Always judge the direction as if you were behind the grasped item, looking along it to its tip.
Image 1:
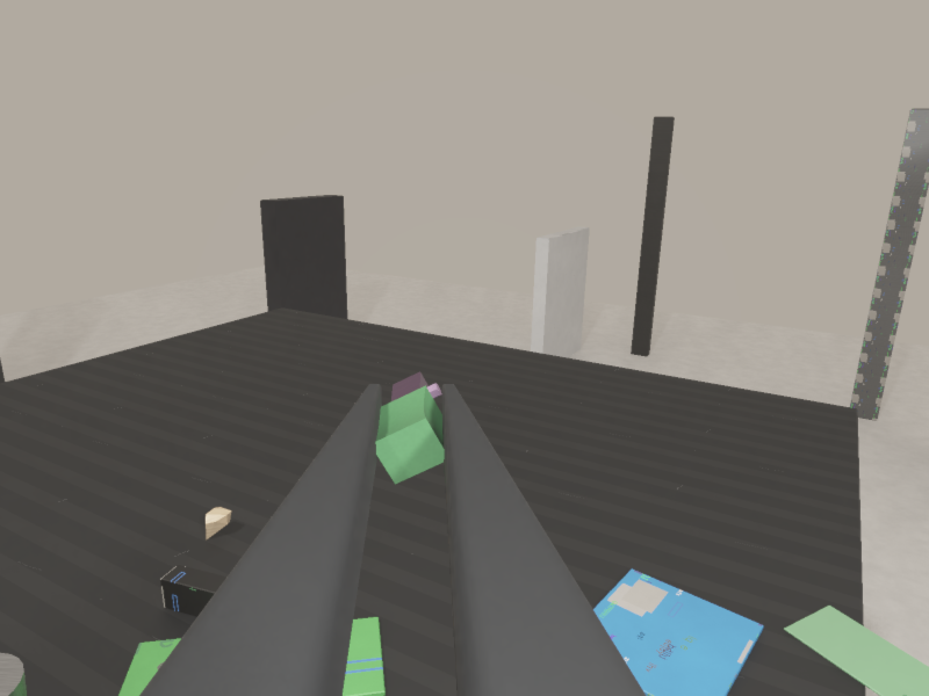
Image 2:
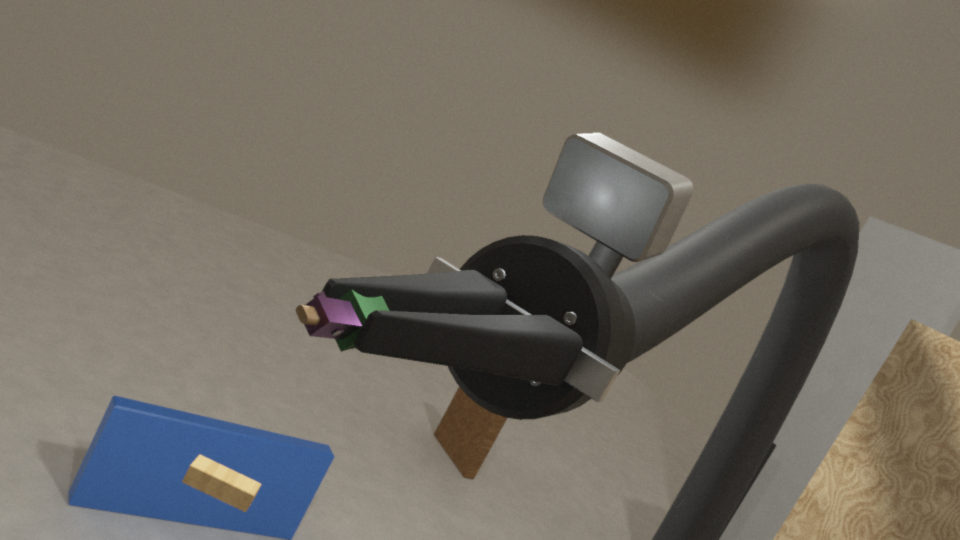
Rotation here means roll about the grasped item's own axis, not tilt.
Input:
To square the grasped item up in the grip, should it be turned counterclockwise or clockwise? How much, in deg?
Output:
27.5° clockwise

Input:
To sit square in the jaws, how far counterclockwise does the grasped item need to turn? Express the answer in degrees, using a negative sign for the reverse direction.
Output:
-27.5
